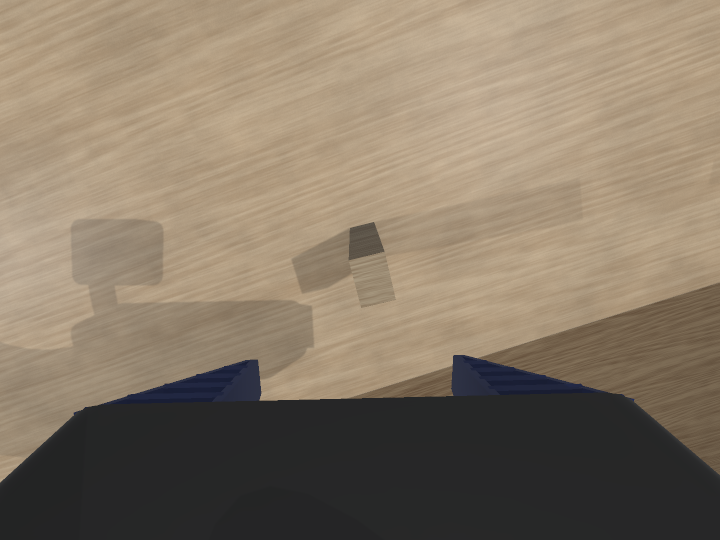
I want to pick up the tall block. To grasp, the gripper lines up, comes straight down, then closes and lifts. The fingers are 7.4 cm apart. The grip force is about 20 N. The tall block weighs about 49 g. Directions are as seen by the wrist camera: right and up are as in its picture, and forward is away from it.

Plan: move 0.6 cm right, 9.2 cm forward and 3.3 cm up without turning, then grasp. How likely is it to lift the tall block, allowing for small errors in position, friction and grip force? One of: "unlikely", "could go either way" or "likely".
likely

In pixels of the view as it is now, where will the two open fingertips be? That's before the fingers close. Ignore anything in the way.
(307, 282) and (425, 280)

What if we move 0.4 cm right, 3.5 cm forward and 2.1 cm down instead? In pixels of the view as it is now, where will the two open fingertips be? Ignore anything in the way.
(287, 398) and (442, 395)

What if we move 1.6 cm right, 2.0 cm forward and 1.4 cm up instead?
(307, 331) and (476, 328)
